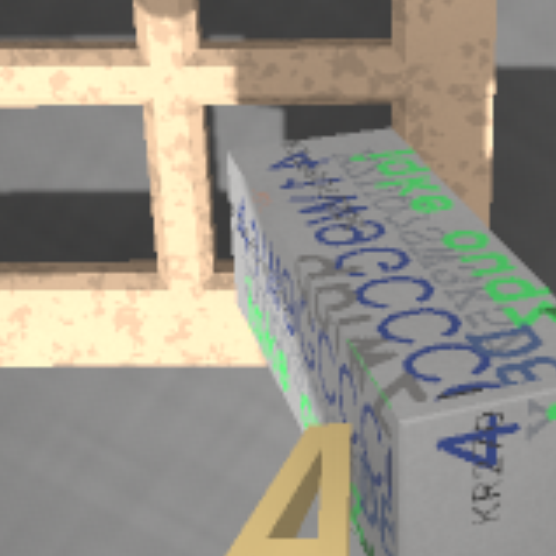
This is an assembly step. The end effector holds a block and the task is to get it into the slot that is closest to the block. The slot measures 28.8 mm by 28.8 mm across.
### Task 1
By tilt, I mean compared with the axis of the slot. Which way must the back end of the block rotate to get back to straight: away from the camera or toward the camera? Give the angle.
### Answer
Away from the camera, 3°

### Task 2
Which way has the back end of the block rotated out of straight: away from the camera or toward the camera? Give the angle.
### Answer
Toward the camera, 3°

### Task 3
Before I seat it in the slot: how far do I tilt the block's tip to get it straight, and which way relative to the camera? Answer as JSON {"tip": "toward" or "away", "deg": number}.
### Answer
{"tip": "toward", "deg": 3}

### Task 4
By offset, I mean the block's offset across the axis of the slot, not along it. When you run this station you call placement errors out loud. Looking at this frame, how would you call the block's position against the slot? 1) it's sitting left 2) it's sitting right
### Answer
2

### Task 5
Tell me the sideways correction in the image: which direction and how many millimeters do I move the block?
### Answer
Left, 2.2 mm

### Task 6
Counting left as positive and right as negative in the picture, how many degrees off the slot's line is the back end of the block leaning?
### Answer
-19°

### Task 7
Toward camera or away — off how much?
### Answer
3.6 mm toward the camera.

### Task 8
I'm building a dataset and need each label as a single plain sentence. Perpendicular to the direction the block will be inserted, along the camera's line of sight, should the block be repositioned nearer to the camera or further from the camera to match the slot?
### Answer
It should be repositioned further from the camera.
